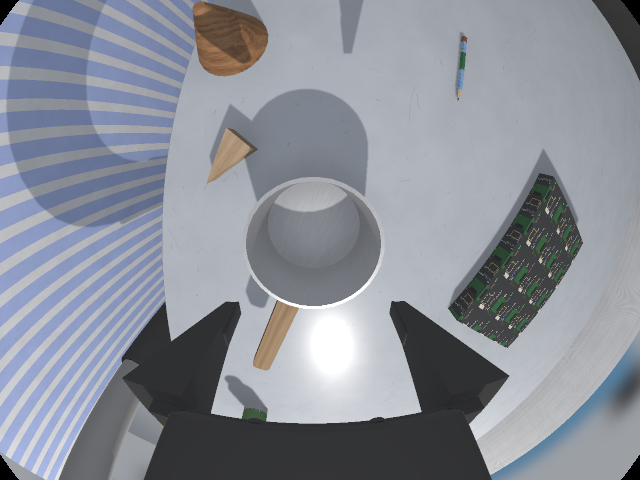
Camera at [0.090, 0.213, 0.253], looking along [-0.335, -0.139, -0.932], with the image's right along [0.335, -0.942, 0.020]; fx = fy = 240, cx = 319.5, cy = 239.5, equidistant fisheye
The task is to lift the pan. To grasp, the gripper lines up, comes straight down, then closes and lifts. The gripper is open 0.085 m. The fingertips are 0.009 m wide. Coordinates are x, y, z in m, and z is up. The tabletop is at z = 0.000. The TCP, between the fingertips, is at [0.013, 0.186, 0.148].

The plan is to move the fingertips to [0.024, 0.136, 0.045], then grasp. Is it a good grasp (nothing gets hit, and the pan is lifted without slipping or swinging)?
Yes.

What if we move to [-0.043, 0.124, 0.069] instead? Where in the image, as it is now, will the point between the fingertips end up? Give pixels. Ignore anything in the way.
[355, 317]

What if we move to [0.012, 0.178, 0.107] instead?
[325, 277]
